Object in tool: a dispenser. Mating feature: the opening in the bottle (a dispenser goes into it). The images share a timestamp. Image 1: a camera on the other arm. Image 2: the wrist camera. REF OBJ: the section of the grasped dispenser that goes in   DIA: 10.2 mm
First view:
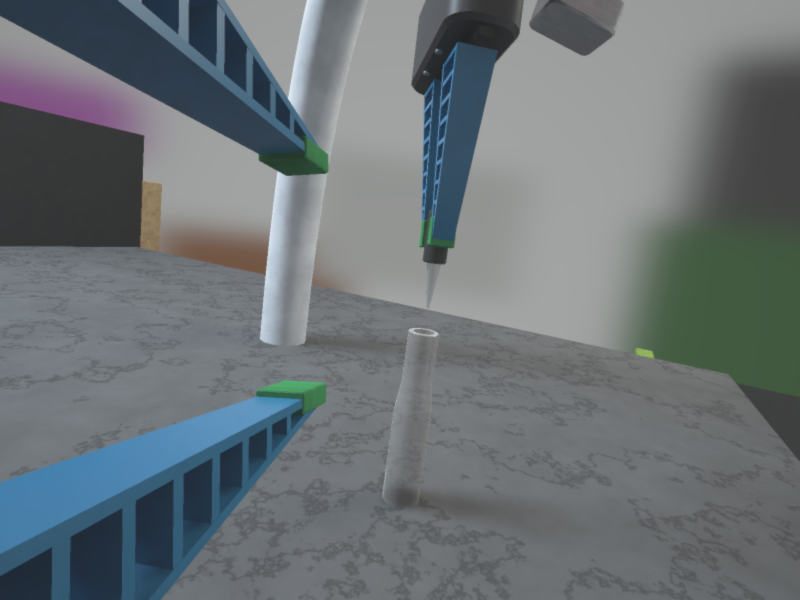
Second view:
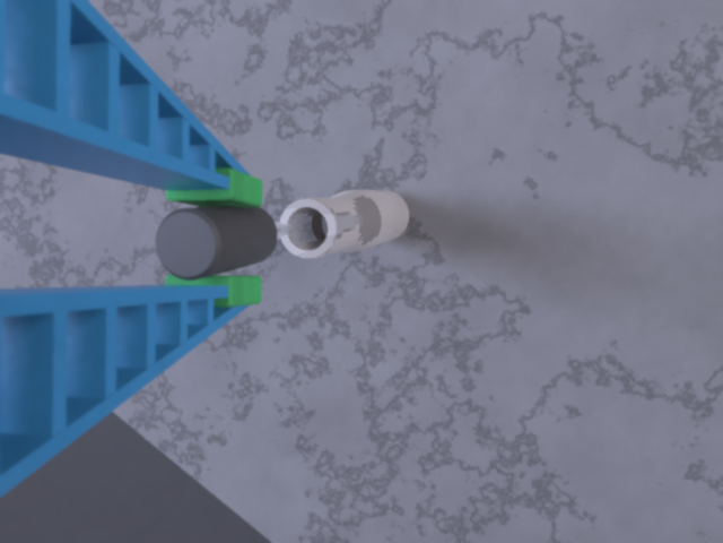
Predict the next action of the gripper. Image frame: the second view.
It's lined up and straight, so push it straight in.
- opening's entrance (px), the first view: (423, 331)
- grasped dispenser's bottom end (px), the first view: (427, 307)
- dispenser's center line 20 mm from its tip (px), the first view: (431, 280)
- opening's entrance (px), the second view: (307, 228)
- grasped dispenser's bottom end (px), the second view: (291, 228)
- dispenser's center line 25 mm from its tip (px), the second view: (262, 232)
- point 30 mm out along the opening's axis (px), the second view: (276, 234)
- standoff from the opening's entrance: 18 mm
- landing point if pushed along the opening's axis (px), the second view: (308, 225)
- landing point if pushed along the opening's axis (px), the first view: (424, 331)
